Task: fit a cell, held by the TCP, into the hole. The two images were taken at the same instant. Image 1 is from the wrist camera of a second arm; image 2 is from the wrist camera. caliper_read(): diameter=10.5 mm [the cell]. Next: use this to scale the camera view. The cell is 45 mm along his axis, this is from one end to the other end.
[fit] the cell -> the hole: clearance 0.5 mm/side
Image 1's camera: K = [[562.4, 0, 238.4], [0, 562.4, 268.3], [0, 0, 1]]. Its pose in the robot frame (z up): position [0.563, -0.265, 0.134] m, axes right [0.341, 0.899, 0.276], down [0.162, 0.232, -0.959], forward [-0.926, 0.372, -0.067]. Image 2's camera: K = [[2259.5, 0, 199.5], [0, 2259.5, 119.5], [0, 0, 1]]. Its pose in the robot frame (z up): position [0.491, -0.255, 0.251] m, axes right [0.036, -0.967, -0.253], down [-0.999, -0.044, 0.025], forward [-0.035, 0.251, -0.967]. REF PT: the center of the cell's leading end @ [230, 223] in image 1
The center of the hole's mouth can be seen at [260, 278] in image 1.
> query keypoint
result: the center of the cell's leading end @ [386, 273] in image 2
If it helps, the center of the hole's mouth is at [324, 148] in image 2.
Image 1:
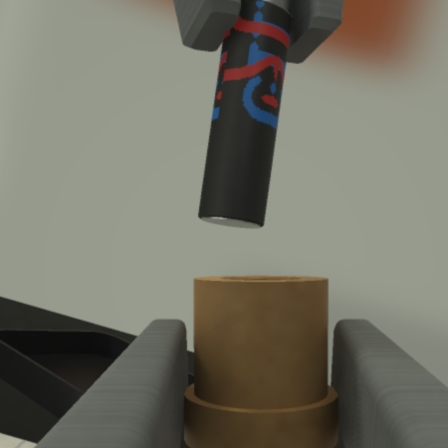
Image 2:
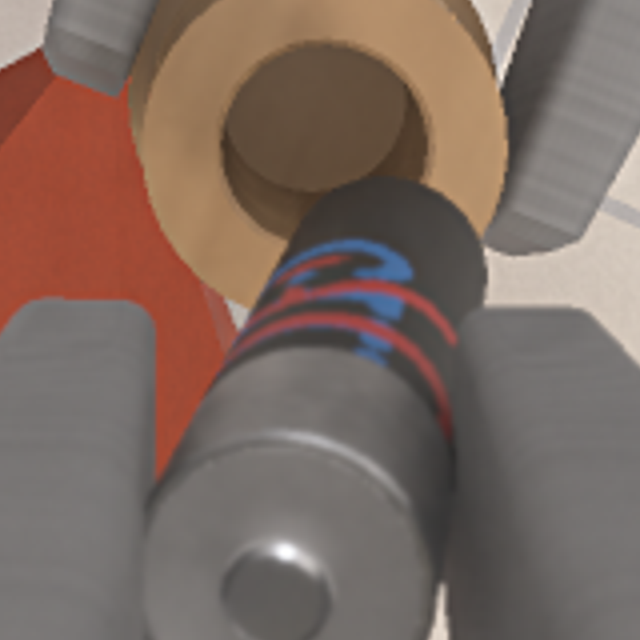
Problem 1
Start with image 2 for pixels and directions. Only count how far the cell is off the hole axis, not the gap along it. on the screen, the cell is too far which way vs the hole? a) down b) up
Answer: a

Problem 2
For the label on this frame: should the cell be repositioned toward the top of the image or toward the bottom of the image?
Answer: Top

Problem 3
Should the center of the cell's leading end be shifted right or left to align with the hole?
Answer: Left

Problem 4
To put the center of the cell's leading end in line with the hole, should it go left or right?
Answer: Left

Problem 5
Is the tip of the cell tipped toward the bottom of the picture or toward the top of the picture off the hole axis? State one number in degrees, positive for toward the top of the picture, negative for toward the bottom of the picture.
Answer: 0

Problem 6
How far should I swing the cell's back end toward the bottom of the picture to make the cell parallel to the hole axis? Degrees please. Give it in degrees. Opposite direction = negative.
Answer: 0

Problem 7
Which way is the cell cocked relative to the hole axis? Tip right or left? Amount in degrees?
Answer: 9° right

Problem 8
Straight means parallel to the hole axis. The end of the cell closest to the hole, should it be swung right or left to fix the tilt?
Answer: It should be swung left.
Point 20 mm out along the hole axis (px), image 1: [260, 145]
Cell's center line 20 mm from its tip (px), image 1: [247, 98]
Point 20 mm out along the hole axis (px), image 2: [342, 226]
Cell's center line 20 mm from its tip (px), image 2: [349, 381]
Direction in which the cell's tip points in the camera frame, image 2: [0.16, -0.17, 0.97]
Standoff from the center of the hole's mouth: 8.5 mm
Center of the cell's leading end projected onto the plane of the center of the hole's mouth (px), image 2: [376, 237]
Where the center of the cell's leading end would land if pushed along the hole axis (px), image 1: [230, 277]
